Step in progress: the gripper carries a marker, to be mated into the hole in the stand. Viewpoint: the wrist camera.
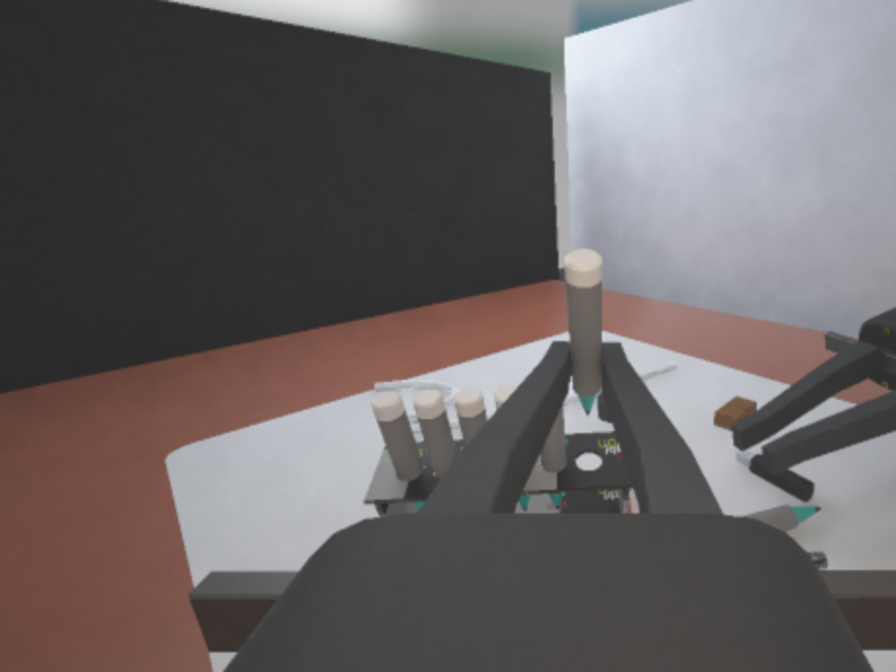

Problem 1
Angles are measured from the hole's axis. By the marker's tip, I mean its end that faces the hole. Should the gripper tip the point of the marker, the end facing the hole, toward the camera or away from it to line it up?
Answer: Toward the camera

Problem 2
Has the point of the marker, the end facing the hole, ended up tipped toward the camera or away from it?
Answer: Away from it

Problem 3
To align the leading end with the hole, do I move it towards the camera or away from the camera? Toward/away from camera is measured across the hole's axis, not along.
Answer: Away

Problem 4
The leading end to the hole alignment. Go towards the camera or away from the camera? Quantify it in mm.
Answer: Away, 3.0 mm

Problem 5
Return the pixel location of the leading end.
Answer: [587, 414]

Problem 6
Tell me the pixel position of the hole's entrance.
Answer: [588, 460]

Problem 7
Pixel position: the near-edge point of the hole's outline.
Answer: [589, 470]

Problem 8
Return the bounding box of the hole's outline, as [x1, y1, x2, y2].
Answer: [575, 450, 602, 470]

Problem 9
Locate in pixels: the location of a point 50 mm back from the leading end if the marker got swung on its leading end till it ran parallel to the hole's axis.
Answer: [586, 325]

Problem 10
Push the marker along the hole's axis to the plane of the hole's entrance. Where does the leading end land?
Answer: [588, 464]
